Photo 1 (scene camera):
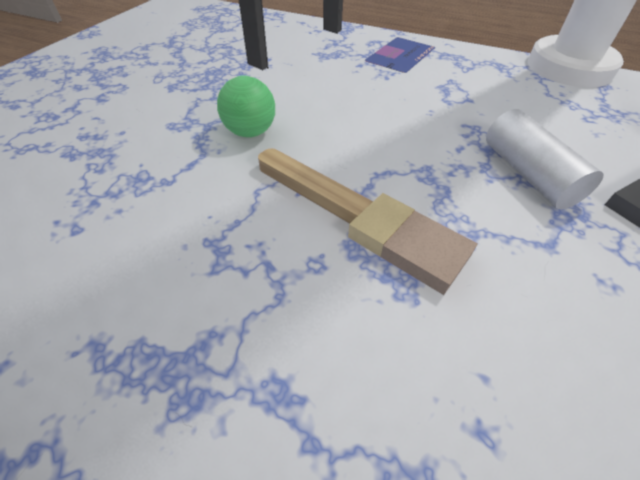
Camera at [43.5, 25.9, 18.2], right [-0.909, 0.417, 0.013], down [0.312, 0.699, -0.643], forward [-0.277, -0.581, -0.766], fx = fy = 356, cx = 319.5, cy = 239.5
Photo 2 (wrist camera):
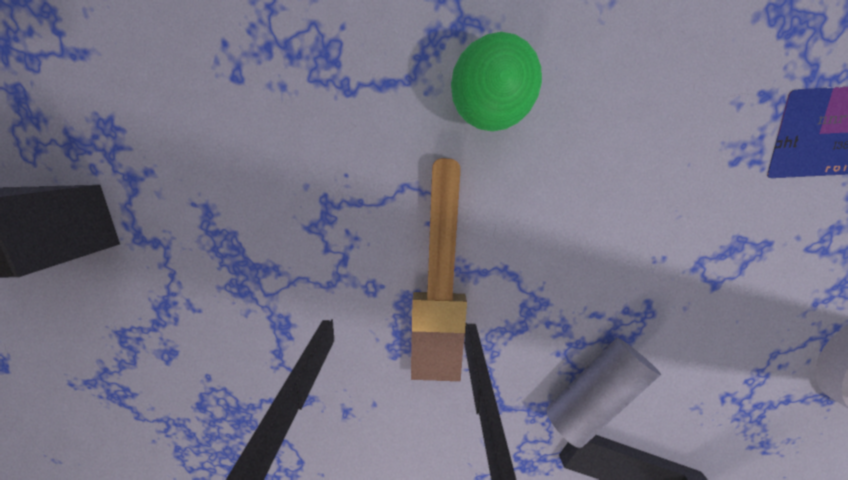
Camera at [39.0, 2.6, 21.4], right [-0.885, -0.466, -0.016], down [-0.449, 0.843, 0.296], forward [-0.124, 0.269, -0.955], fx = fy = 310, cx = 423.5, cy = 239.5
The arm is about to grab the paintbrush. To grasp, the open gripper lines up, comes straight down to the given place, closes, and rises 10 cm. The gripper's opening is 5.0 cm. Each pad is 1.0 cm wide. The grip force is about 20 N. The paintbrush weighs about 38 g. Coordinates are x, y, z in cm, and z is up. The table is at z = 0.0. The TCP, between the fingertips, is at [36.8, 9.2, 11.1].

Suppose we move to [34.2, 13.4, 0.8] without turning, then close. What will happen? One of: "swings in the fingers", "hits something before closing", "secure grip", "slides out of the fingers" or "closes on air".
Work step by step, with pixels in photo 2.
Open fingertips: [385, 308] and [452, 310]
Their height above the table: 0.8 cm
Way in: a finger hits the paintbrush at [453, 308].
Answer: hits something before closing

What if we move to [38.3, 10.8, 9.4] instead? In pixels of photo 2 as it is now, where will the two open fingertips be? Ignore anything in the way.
[301, 322] and [414, 325]

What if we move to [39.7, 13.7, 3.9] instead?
[298, 301] and [377, 303]

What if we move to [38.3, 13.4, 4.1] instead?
[319, 308] and [398, 310]
